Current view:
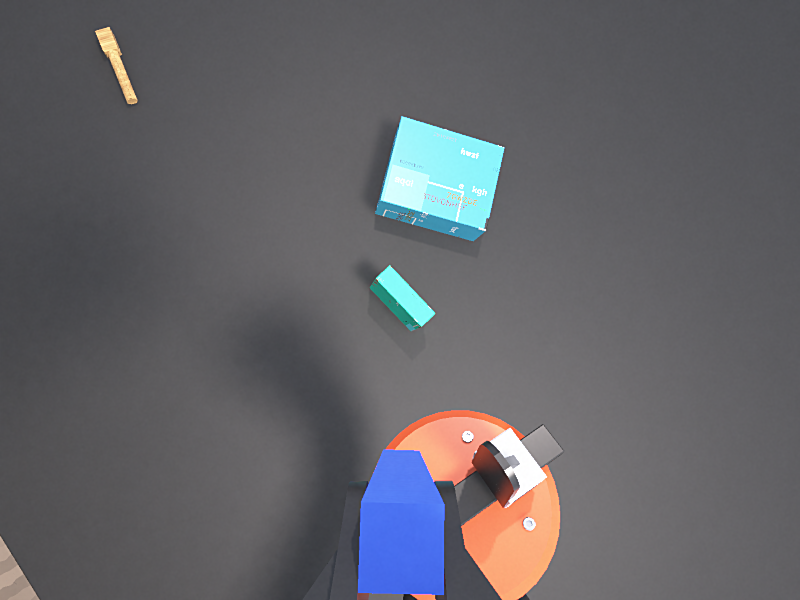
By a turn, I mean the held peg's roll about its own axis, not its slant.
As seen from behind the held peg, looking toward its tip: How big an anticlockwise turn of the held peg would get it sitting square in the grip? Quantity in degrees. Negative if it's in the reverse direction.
2
